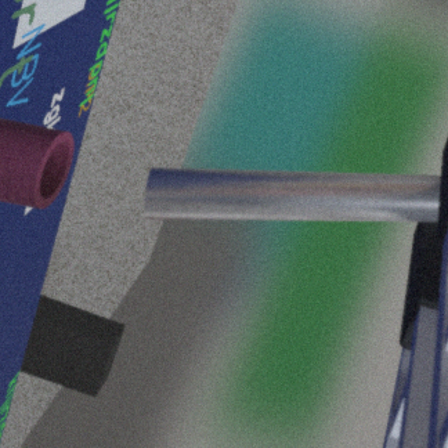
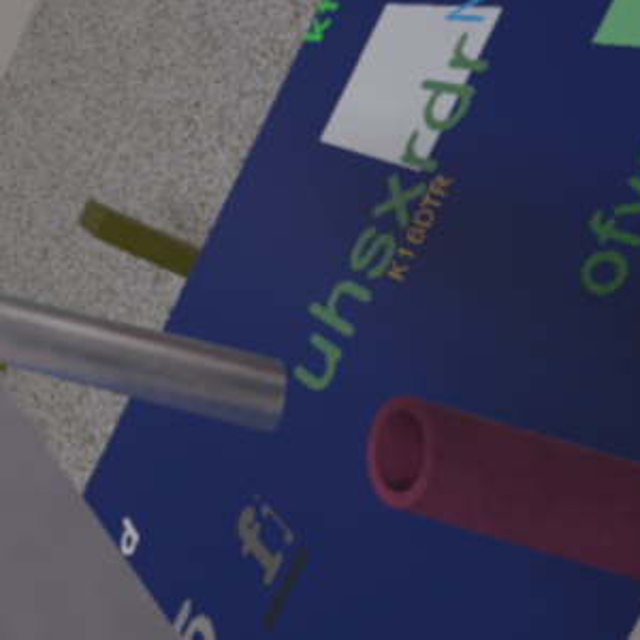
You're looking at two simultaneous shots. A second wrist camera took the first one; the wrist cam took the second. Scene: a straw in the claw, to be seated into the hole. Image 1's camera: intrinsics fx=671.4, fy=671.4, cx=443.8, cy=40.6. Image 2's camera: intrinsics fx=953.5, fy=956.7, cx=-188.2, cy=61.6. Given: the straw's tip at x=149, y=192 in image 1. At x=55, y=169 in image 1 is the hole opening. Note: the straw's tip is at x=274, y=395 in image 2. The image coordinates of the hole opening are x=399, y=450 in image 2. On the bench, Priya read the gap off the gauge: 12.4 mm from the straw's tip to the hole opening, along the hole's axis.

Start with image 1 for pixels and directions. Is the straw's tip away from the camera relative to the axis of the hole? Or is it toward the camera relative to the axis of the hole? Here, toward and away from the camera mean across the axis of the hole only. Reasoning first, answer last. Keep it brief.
Image 1: tip at x=149, y=192, hole at x=55, y=169
Image 2: tip at x=274, y=395, hole at x=399, y=450
Let g be the gap along the axis, d the offset away from image 1's camera, and s the offset downward in image 1
s ≈ 0.6 mm
In image 1 it looks 12.2 mm out along the axis: 0.94 g + 0.34 d = 12.2
In image 2 it looks -1.7 mm across the axis (down is positive): -0.82 d - 0.58 s = -1.7
Solving: g = 12.4 mm, d = 1.6 mm
=> away
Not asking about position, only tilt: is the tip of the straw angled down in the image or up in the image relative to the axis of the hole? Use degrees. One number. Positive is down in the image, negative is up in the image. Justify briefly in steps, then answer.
Tip at x=149, y=192
30 mm back along its center line: x=362, y=197
If it were straight, that would be at x=359, y=234
The difference has a component of 37.2 px up in the image
At about 6.98 px/mm, that's 37.2 / 6.98 = 5.3 mm
Its rear end leans asin(5.3 / 30) = 10° that way, so its tip points down in the image
=> +10
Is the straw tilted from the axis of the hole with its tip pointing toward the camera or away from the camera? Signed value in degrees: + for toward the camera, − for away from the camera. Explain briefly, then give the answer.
If it were straight, the straw would be seen about 77° from end-on
It's seen about 82° from end-on
Its rear end leans 82 - 77 = 5° away from the camera, so its tip points toward the camera
=> +5
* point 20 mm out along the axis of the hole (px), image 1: x=203, y=199
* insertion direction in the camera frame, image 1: [-0.97, -0.23, -0.12]
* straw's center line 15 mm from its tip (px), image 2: x=119, y=357
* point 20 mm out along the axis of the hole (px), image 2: x=198, y=391
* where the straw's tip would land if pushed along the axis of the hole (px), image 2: x=398, y=432
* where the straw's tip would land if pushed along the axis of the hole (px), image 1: x=57, y=175
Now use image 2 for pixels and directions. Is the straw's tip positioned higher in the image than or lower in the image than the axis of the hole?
higher
